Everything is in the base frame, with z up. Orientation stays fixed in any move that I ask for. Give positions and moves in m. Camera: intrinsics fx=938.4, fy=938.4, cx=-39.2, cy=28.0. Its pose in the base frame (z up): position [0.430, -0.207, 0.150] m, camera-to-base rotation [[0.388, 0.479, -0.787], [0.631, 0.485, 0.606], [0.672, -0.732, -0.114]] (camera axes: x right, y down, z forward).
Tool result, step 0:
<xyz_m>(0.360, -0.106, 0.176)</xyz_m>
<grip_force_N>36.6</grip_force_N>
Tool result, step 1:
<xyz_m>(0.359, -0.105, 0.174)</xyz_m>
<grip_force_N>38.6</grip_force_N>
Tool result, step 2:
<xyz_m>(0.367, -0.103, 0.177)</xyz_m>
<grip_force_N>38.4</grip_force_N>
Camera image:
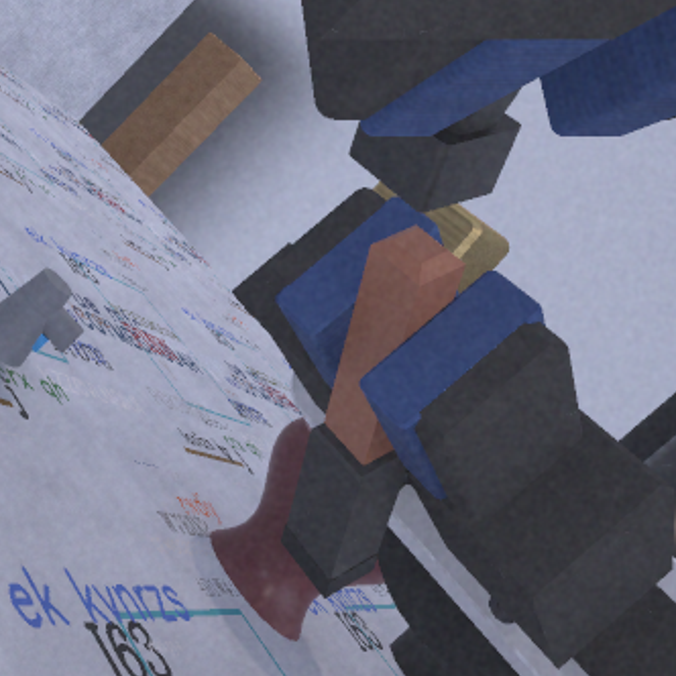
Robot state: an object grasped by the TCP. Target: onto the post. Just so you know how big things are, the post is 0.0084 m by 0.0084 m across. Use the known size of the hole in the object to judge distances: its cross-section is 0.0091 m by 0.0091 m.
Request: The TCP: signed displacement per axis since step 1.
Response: (0.008, 0.002, 0.003)

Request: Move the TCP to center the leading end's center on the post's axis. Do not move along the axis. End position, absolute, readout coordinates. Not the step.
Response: (0.367, -0.100, 0.181)
